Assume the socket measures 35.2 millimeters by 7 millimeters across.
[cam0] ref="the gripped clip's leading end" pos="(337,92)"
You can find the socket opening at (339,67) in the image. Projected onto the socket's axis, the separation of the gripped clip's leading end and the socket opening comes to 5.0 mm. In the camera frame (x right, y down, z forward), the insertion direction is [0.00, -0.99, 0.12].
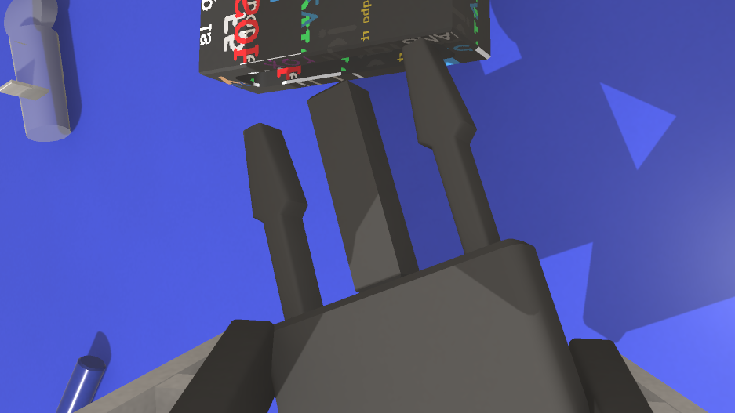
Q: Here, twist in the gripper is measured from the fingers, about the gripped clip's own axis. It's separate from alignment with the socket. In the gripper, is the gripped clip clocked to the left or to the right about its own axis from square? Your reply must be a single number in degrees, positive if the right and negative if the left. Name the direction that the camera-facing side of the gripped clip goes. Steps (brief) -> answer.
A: Across its tip, its midline runs from (253,135) to (431,44)
Square in the fingers, that would run from (230,120) to (441,65)
So it's rolled about 27° to the left
Final answer: -27
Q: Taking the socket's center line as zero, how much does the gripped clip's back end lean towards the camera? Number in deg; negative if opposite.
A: 12
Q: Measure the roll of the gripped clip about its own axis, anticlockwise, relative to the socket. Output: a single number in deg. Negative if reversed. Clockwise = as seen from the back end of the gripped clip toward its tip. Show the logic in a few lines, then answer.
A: Across its tip, its midline runs from (253,135) to (431,44)
Matched to the socket, that would run from (254,135) to (430,43)
So it's rolled about 1° clockwise
Final answer: -1
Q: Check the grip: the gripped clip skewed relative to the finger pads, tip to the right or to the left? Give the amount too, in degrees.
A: 19° left
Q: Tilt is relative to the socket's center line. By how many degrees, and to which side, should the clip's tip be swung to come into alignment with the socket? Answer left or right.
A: 14 degrees, right
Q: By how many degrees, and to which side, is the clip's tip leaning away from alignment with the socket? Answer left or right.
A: 14 degrees, left
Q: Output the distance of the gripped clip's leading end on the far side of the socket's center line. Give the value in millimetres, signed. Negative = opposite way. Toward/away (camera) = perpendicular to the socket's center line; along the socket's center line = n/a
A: -4.7
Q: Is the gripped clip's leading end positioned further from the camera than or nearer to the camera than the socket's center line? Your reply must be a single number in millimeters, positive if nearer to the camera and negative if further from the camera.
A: 4.7
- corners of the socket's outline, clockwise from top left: (231,77), (438,42), (459,56), (260,87)
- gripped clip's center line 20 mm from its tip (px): (373,226)
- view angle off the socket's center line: 73°
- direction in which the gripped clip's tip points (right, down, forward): [-0.26, -0.92, 0.29]
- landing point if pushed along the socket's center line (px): (337,57)
